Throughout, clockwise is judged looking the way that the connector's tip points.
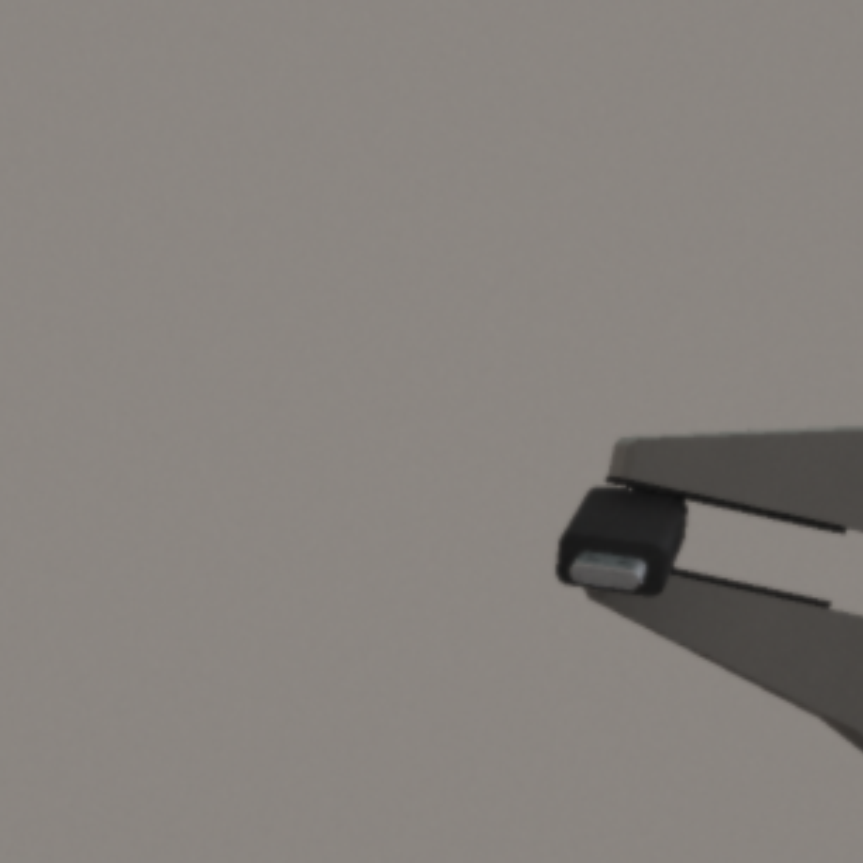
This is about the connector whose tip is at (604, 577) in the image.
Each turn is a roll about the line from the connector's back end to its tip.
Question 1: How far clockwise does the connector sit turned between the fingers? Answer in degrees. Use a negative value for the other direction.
+5
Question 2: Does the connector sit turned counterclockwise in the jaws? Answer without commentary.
no
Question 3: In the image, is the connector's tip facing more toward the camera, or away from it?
toward
